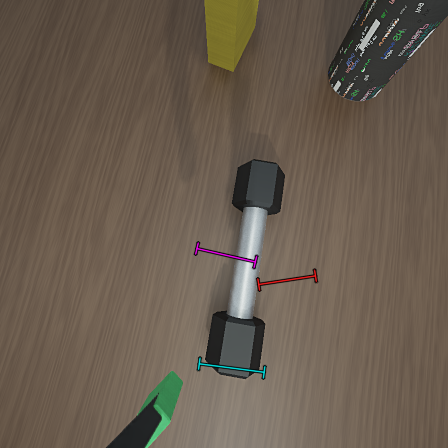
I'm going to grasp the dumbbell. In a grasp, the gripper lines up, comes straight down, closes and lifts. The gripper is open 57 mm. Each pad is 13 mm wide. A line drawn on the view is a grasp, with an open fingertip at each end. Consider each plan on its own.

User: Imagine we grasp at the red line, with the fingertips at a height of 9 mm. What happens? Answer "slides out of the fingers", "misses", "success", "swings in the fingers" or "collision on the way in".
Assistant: collision on the way in

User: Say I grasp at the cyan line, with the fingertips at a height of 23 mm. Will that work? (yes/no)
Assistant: no
